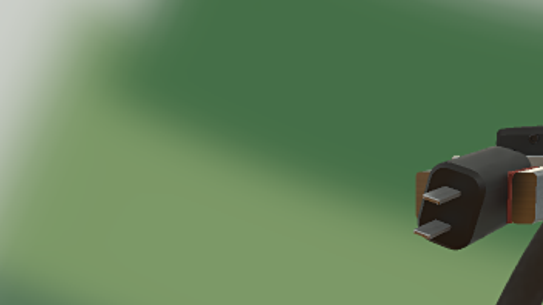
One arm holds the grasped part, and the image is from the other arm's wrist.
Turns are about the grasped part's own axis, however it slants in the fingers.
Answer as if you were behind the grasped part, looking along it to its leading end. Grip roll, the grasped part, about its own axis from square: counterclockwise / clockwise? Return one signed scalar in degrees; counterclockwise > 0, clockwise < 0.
18
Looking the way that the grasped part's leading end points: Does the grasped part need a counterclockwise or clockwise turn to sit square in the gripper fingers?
Clockwise
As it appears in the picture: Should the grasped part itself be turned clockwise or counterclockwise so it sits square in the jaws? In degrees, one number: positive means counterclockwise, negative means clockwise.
18
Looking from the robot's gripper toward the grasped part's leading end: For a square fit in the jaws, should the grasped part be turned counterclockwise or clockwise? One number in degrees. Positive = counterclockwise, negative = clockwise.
-18
